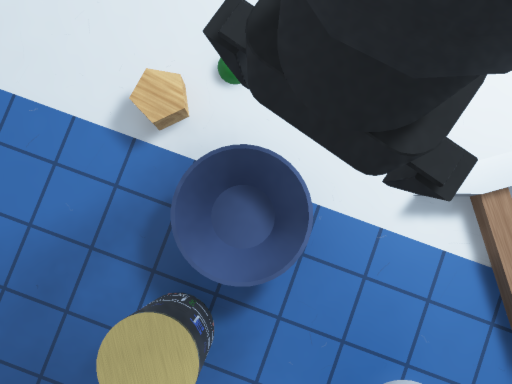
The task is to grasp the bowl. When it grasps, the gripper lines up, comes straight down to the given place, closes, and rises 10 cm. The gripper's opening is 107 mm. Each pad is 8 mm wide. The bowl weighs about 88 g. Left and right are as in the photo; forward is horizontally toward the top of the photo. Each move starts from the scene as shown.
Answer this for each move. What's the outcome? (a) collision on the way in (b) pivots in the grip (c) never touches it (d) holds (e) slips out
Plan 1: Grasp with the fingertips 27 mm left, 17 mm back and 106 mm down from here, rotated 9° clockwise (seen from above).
e
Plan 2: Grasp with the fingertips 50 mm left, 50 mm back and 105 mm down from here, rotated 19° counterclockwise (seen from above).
a
